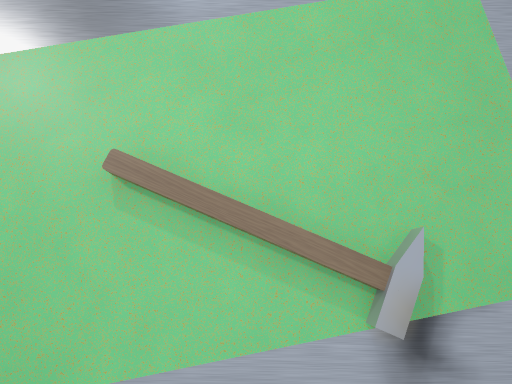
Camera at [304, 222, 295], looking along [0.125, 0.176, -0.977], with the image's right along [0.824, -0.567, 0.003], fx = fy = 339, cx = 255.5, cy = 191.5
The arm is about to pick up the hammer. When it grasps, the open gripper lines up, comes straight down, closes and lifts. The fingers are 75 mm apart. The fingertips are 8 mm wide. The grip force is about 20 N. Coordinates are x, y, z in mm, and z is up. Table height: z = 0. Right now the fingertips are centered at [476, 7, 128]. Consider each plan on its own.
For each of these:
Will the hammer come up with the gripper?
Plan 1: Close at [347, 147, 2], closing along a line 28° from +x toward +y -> No
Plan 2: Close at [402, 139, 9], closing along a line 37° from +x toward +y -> No
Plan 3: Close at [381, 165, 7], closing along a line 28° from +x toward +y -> Yes
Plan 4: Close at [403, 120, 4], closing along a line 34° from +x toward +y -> No
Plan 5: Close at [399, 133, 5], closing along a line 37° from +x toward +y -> No
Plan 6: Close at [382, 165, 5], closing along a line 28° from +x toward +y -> Yes
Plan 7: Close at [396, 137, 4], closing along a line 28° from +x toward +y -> No
